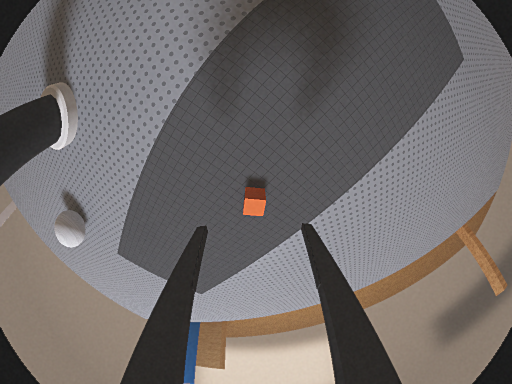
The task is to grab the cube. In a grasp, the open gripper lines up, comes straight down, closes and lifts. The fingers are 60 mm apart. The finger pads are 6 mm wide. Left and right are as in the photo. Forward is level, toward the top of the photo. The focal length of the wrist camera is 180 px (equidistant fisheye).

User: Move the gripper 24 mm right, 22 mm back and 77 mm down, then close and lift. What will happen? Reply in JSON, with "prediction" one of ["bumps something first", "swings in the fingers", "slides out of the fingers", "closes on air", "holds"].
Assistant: {"prediction": "bumps something first"}

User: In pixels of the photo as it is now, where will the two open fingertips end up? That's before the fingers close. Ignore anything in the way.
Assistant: [247, 190] and [303, 189]

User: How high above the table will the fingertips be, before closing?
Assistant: 8 mm
